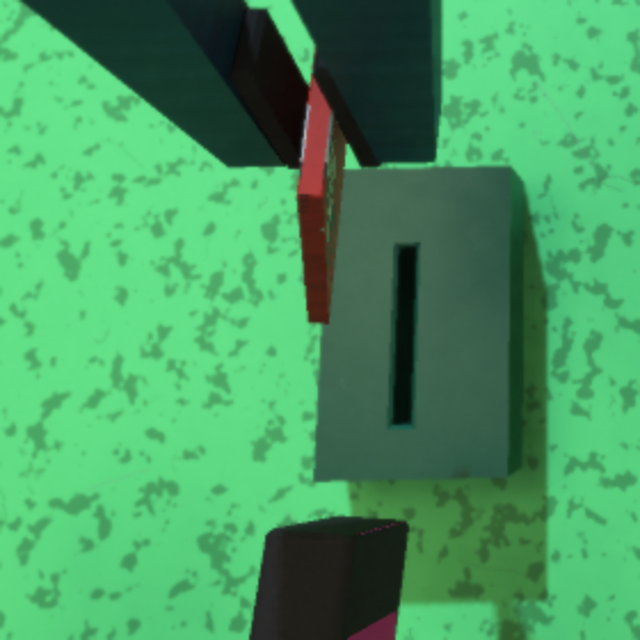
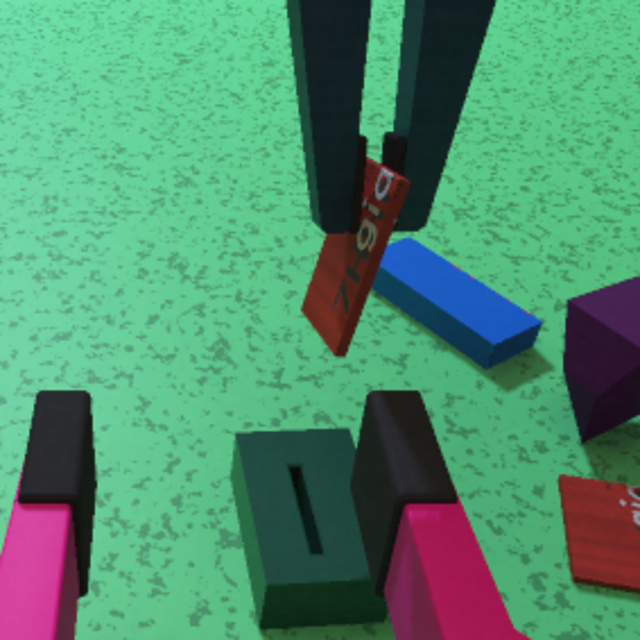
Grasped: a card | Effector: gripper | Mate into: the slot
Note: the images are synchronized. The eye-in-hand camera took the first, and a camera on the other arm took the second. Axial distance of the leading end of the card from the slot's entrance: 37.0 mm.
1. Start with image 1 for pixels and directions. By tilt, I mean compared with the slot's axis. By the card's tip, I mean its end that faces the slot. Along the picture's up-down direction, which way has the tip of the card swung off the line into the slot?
Downward

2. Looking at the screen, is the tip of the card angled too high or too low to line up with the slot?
Too low

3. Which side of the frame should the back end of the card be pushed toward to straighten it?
Left

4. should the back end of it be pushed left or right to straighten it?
left

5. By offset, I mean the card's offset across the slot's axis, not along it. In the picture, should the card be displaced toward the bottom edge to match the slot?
Yes

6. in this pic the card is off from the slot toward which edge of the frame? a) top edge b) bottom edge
a
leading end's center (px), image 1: (329, 218)
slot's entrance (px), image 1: (403, 334)
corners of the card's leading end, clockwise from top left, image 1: (330, 122), (348, 123), (329, 324), (308, 324)
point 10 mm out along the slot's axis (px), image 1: (385, 332)
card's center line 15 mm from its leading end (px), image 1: (327, 158)
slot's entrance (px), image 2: (306, 507)
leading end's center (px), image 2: (321, 333)
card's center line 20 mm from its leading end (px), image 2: (357, 231)
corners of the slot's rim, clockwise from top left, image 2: (289, 466), (301, 465), (324, 552), (311, 553)
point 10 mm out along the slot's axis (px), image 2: (312, 474)
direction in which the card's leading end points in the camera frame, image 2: [-0.25, 0.87, 0.43]
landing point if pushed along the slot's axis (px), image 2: (296, 468)
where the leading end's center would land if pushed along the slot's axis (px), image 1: (408, 252)

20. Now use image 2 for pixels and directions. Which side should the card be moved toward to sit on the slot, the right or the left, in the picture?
right

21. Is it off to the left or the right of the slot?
left
